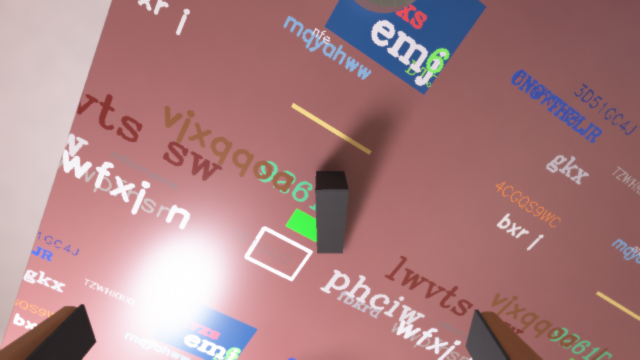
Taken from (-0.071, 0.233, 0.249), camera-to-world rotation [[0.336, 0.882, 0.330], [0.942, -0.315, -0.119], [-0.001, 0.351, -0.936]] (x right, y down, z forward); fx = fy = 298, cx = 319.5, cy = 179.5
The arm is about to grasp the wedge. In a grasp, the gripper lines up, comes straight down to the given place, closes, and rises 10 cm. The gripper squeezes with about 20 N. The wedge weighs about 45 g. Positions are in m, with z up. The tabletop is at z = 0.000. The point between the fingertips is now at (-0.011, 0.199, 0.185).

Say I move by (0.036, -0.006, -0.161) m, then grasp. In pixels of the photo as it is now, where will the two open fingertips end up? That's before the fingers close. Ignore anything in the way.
(250, 200) and (379, 202)

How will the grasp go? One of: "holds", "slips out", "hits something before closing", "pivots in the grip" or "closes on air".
holds

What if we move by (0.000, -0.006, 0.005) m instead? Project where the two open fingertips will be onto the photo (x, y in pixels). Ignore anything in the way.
(58, 343) and (454, 348)

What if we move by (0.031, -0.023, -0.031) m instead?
(140, 331) and (392, 334)
